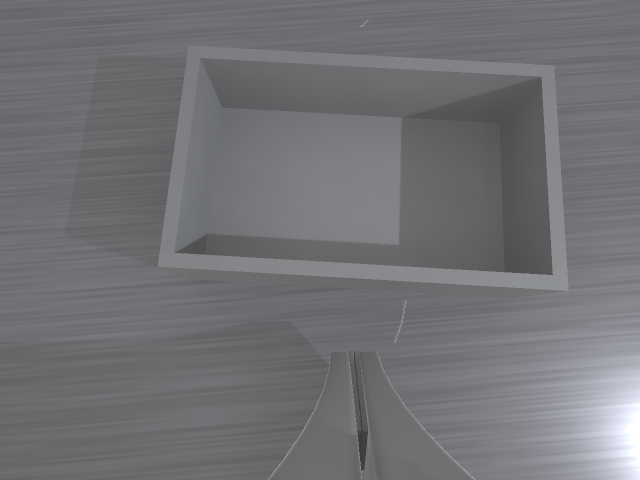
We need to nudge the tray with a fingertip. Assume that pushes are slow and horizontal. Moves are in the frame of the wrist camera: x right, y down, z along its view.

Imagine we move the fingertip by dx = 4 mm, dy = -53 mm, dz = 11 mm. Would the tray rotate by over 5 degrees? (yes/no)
no

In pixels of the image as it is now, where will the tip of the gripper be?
(362, 197)

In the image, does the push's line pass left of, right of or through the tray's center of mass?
Through it

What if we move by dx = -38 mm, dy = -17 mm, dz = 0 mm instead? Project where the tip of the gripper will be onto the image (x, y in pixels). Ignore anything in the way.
(226, 314)

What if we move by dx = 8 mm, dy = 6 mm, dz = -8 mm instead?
(382, 402)
